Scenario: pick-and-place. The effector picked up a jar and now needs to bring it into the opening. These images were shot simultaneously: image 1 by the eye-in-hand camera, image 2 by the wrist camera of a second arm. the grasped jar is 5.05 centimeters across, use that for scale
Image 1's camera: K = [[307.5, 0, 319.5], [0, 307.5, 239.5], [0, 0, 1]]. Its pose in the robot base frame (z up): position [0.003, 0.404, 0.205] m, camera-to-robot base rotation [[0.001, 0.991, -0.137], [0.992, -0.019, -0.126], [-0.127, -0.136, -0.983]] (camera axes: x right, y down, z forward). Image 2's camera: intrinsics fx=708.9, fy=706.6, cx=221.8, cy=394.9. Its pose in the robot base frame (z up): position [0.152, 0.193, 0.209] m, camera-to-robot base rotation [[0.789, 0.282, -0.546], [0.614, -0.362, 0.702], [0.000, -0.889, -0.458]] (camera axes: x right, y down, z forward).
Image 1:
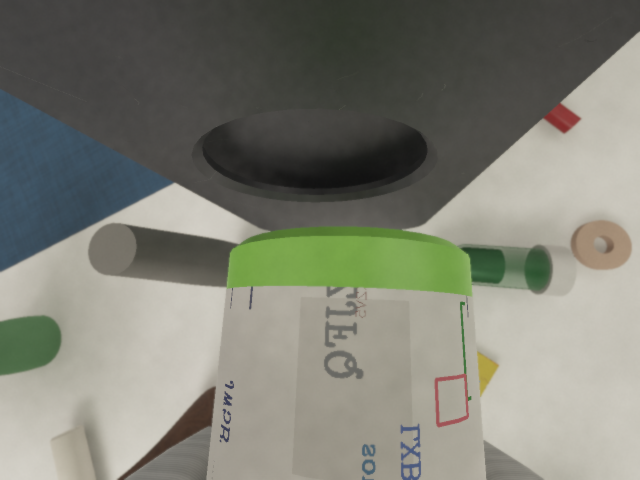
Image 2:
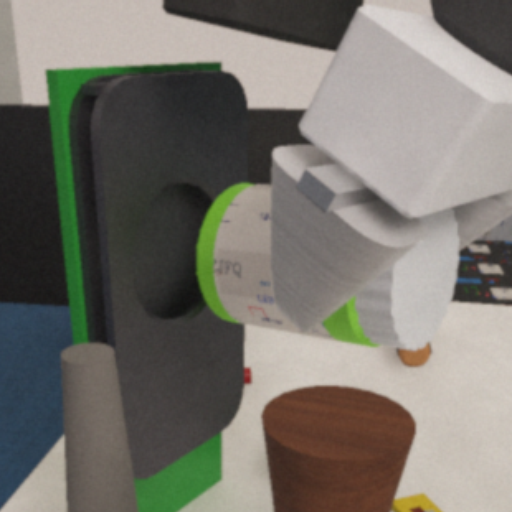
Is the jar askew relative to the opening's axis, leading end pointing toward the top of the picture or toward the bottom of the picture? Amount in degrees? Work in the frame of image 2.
down, 4°
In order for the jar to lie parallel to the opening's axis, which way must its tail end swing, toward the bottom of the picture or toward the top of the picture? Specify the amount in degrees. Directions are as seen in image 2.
down, 4°
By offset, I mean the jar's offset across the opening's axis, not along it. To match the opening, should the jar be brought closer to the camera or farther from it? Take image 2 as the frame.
Closer
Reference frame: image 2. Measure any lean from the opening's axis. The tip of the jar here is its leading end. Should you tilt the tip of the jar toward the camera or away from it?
toward
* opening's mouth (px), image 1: [315, 172]
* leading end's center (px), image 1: [346, 253]
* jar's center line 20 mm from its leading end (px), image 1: [344, 346]
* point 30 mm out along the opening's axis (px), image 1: [315, 296]
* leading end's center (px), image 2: [237, 253]
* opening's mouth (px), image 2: [183, 254]
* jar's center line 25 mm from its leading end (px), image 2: [293, 259]
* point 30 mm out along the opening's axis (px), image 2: [247, 268]
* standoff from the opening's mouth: 0.0203 m
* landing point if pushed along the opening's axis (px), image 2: [196, 244]
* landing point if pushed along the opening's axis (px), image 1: [345, 168]
